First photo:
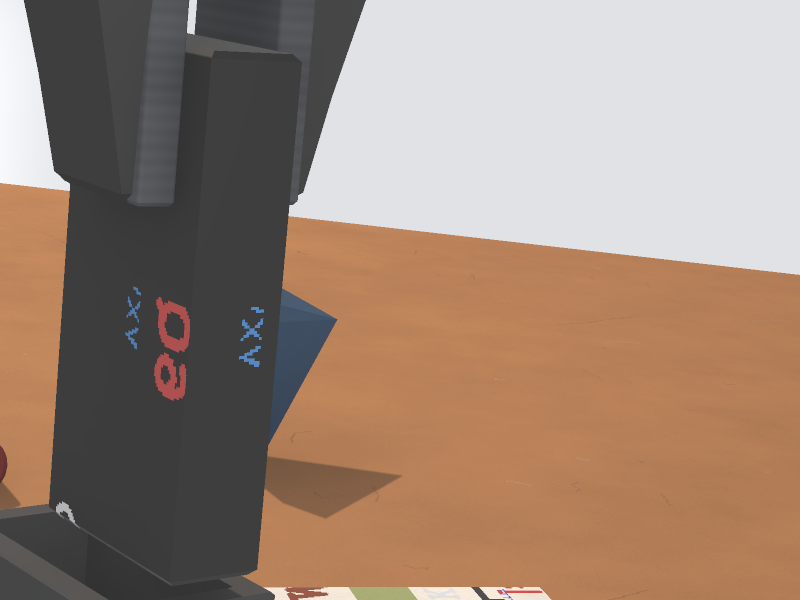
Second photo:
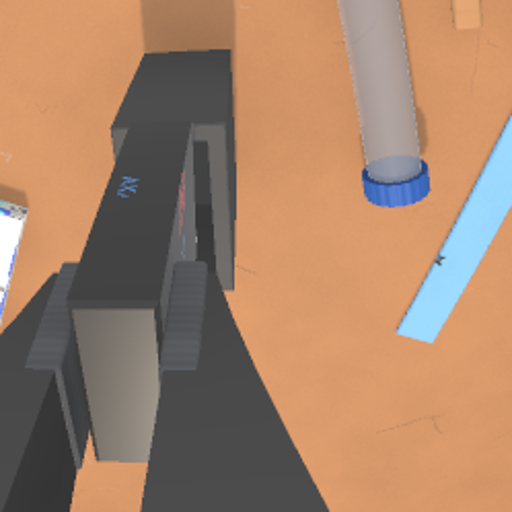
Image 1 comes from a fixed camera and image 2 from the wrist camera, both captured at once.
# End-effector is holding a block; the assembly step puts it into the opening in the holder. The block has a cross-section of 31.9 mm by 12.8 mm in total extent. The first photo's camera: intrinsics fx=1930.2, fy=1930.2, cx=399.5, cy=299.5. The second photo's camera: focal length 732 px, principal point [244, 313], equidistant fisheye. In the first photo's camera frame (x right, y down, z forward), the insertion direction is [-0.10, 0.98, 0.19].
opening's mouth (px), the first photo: [103, 553]
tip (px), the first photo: [149, 543]
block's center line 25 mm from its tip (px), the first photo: [163, 358]
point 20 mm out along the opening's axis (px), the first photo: [114, 409]
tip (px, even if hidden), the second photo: [165, 187]
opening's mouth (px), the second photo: [175, 214]
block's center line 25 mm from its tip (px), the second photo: [152, 246]
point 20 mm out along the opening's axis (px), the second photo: [167, 260]
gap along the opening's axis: 4.1 mm
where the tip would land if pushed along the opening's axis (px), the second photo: [167, 179]
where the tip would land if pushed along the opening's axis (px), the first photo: [146, 573]

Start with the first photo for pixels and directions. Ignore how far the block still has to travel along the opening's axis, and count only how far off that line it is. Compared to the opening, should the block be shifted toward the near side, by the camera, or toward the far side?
Toward the far side, 7.0 mm.

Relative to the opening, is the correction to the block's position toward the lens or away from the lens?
Away from the lens

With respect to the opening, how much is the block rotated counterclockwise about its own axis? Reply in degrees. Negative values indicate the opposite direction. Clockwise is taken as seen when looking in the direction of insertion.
-2

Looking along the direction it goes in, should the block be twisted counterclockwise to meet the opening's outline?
Yes.

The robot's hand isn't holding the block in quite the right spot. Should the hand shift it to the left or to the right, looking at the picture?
It should shift it to the left.

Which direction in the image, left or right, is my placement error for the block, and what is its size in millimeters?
Right, 5.8 mm
